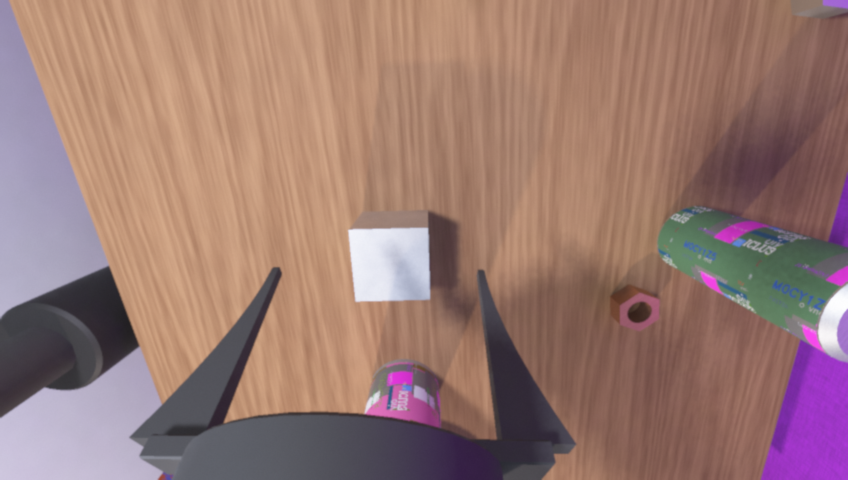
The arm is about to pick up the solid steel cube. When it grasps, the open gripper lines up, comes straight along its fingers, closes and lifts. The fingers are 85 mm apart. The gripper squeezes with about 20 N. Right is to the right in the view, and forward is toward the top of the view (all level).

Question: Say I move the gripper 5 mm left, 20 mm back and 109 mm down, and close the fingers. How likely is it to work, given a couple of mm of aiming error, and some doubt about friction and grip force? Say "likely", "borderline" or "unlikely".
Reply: likely

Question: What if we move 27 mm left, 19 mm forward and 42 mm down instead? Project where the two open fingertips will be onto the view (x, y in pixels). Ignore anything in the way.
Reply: [257, 206] and [417, 208]

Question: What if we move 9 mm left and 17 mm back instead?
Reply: [265, 305] and [455, 308]
